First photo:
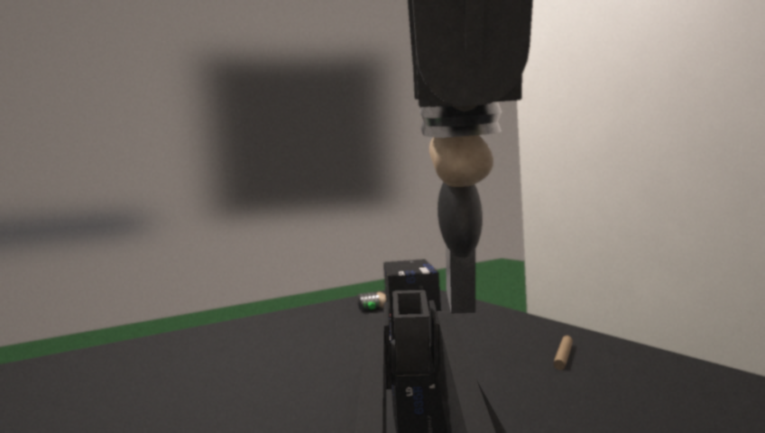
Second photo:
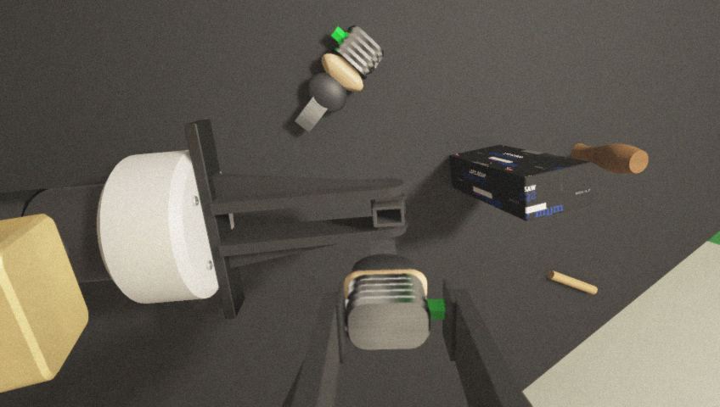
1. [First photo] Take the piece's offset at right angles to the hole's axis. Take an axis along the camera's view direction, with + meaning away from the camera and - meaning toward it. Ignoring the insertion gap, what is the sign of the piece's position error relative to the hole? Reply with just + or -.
-
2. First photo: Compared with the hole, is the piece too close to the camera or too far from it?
Too close
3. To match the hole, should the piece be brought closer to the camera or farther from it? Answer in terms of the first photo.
Farther
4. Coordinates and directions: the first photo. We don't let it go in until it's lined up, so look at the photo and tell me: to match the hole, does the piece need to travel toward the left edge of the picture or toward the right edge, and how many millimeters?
Toward the left edge, 15.1 mm
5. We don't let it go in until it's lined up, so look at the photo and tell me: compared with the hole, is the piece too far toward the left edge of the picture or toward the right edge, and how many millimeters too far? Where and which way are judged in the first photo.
Toward the right edge, 15.1 mm
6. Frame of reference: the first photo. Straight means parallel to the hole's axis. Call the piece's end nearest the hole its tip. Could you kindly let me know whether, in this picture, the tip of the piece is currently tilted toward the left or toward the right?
The tip is tilted toward the right.
